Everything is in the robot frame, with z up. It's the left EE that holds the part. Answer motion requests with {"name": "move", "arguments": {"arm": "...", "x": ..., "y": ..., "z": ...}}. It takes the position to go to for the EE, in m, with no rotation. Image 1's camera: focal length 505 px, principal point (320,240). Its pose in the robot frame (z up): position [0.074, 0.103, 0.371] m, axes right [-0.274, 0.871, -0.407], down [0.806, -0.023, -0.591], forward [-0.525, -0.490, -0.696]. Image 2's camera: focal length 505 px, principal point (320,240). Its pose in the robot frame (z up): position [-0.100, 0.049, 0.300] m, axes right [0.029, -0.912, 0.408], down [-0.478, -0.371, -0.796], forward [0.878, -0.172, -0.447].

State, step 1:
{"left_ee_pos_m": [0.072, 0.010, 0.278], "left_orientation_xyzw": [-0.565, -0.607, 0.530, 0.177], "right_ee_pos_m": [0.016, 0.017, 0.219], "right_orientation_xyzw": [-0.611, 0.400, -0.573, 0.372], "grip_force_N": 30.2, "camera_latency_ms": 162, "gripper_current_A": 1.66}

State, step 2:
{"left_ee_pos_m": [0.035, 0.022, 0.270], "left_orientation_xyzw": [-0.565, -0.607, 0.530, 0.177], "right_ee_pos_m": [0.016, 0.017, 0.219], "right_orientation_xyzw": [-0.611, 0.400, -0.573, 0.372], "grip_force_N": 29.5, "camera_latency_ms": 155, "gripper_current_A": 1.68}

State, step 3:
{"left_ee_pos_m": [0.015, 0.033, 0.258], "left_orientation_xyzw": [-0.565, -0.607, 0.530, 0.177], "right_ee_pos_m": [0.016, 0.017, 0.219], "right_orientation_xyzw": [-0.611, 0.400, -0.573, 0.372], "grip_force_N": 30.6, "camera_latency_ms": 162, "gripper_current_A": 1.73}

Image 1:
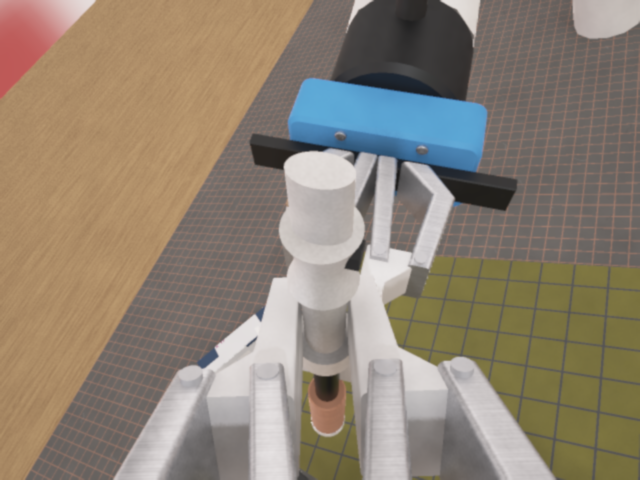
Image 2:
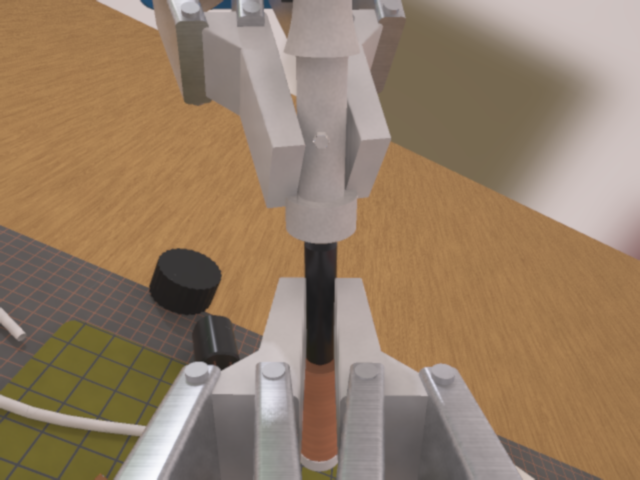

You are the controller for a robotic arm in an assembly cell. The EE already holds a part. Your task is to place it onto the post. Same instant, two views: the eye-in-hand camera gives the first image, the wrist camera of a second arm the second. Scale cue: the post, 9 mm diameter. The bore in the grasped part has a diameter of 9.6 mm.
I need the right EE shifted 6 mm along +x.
{"name": "move", "arguments": {"arm": "right", "x": 0.022, "y": 0.017, "z": 0.219}}
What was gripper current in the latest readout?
1.73 A
